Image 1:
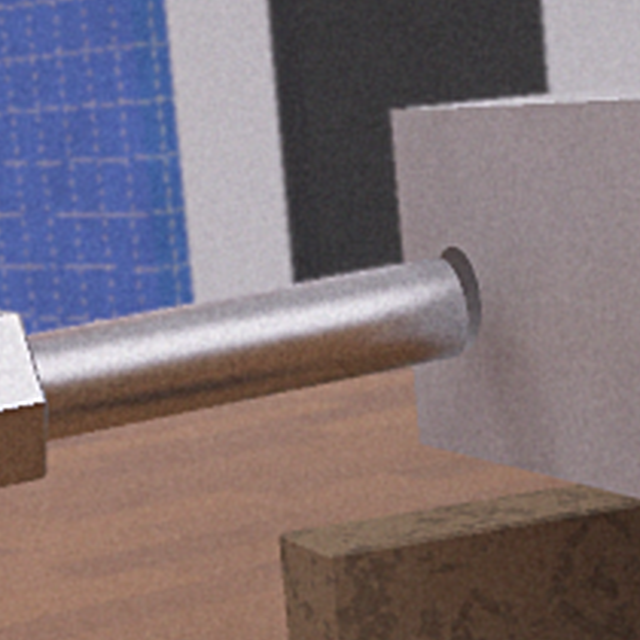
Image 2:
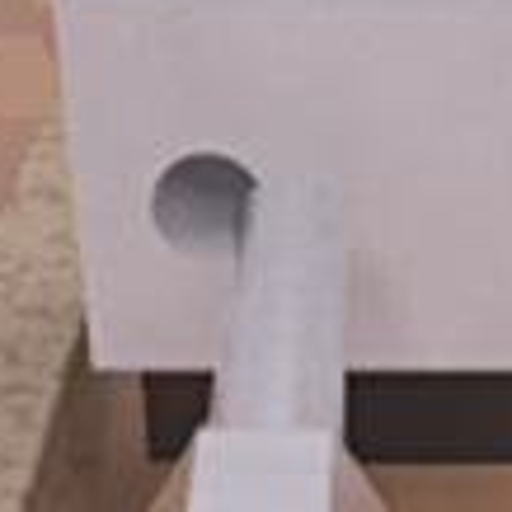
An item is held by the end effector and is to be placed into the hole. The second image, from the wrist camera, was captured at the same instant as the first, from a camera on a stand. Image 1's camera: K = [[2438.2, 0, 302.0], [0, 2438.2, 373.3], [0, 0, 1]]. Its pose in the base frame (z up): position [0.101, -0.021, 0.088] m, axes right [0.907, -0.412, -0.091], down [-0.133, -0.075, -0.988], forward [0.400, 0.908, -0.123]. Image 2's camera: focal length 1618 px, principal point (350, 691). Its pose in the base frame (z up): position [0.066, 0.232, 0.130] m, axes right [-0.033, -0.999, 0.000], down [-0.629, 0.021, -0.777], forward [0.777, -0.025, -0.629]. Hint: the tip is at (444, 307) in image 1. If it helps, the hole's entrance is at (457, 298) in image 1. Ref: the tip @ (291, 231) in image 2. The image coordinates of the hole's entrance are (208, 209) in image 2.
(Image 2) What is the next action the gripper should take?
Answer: Tilt the item's back end 3° nearer to the camera, pivoting on its tip. Move the item 9.2 mm to the left and 1.6 mm further from the camera. Then guide it straight in.
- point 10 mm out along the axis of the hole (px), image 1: (382, 308)
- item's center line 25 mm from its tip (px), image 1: (248, 346)
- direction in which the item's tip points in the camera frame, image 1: [0.92, -0.19, 0.36]
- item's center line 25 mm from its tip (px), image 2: (282, 351)
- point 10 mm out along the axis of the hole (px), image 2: (202, 246)
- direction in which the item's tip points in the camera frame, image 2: [0.01, -0.67, 0.74]
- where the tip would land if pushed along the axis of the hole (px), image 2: (292, 208)
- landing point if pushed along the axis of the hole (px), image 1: (491, 301)
